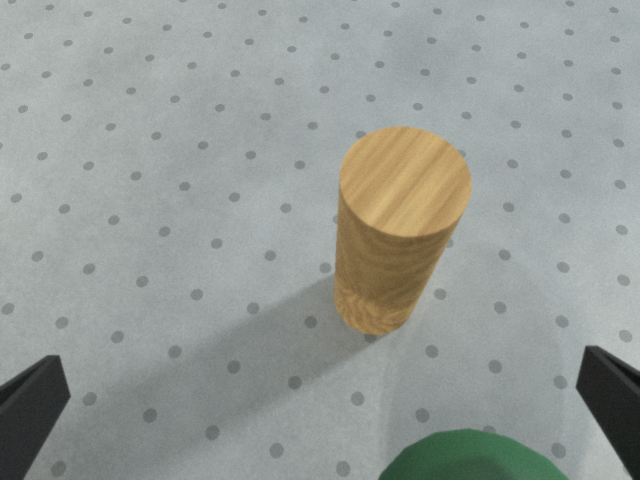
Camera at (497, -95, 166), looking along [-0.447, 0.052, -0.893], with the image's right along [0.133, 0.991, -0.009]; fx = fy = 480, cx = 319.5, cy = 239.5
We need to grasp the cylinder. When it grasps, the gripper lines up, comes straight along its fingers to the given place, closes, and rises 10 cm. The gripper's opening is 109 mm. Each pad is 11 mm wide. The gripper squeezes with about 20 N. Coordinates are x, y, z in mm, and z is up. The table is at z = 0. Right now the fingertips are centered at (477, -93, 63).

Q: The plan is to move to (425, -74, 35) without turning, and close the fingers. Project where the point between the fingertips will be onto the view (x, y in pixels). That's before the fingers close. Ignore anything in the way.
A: (359, 216)

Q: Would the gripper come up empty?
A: No.

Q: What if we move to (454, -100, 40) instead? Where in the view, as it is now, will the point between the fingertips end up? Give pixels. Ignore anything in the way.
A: (284, 309)

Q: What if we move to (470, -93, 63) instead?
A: (318, 340)

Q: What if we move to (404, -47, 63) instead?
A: (448, 91)

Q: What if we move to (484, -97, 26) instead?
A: (311, 429)

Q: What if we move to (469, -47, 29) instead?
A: (477, 346)

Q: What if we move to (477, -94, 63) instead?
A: (315, 372)

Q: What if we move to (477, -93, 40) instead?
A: (323, 390)
